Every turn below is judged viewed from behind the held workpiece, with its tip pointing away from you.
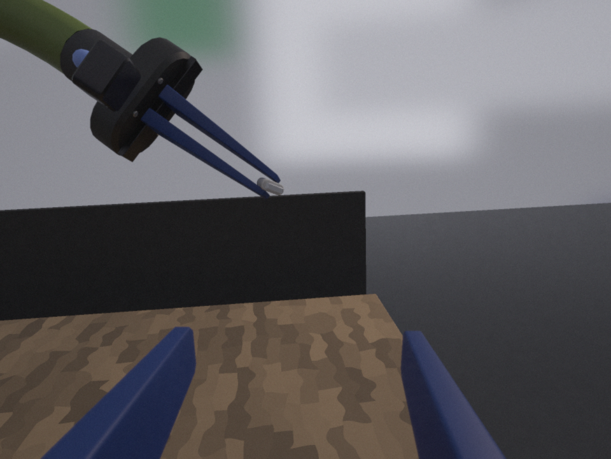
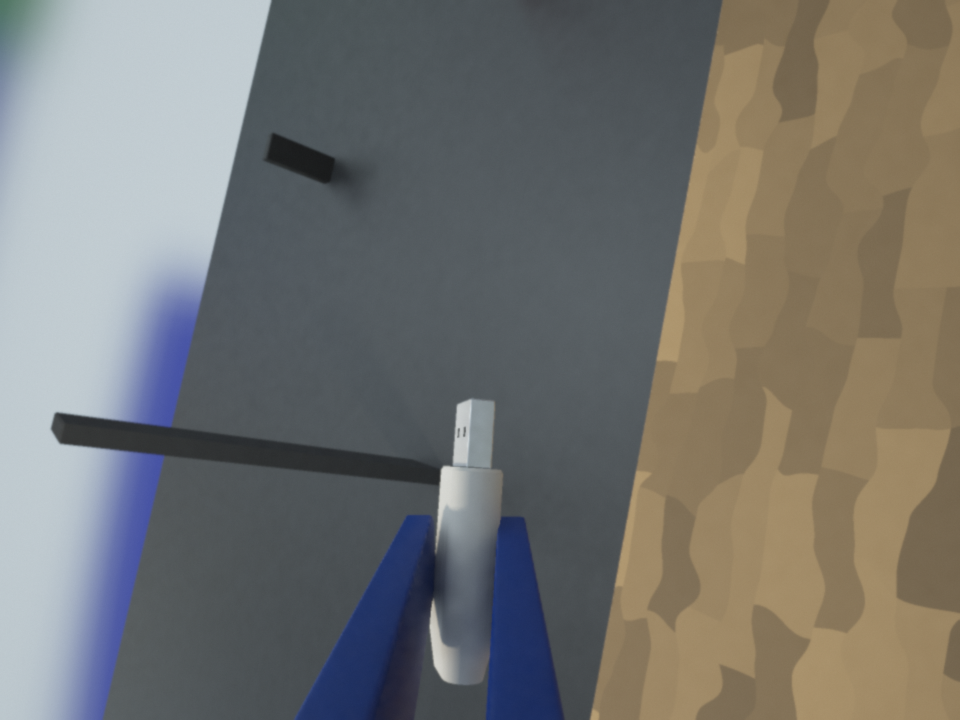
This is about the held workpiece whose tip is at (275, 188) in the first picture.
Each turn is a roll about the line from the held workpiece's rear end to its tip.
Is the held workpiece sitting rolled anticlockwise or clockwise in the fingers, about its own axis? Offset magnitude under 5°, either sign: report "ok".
clockwise
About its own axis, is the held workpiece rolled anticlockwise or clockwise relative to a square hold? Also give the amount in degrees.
clockwise, 16°
